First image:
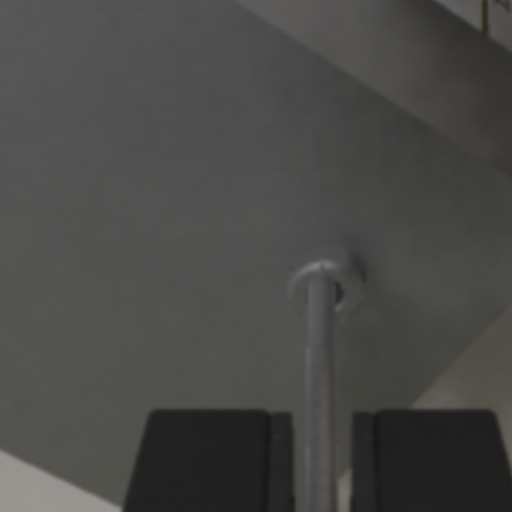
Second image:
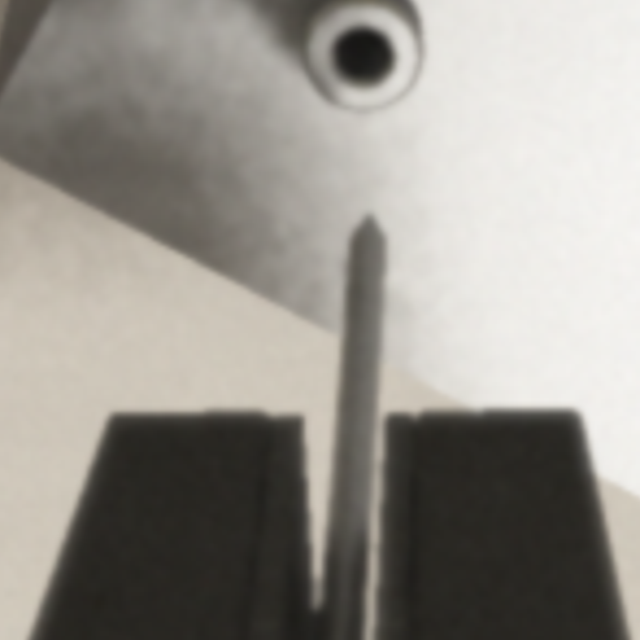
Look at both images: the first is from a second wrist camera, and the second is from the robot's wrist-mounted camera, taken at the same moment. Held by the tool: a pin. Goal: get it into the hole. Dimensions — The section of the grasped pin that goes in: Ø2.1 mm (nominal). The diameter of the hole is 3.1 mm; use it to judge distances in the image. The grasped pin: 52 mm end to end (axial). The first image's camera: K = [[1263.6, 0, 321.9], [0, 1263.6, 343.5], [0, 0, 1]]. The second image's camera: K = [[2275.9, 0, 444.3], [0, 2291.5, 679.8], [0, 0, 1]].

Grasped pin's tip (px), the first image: (322, 264)
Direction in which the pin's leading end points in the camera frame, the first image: [0.00, -0.63, 0.78]
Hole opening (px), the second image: (362, 57)
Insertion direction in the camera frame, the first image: [0.05, -0.62, 0.78]
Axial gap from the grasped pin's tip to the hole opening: 0.0049 m
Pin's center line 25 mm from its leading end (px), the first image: (322, 486)
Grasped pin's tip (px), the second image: (370, 214)
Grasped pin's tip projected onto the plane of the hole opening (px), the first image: (325, 231)
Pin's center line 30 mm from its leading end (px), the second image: (347, 551)
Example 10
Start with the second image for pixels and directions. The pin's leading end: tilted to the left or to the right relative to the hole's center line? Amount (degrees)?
Right, 3 deg
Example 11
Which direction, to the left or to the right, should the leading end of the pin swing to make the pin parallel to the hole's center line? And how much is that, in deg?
Left, 3 deg
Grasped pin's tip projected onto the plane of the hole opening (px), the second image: (368, 170)
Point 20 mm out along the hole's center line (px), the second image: (368, 247)
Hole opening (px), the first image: (326, 295)
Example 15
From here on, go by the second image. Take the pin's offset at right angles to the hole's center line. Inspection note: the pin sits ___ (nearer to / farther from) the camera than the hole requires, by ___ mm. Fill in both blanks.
Farther from, 6.7 mm
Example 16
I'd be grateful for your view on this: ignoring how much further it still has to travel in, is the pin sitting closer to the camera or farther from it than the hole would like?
farther
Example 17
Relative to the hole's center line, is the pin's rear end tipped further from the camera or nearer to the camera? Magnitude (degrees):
0 deg
